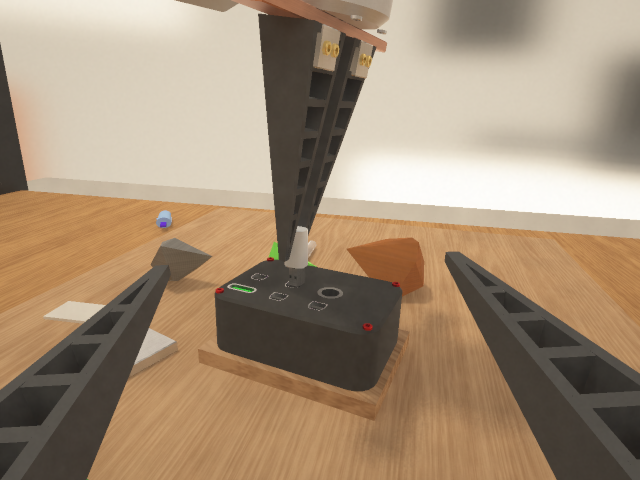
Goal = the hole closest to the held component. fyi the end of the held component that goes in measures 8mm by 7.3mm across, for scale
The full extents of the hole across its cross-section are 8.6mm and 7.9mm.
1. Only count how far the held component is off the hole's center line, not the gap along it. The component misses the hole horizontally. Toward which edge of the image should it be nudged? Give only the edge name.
left
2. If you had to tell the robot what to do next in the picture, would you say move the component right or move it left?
I'd say move it left.
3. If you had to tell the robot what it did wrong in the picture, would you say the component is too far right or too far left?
I'd say it's too far right.
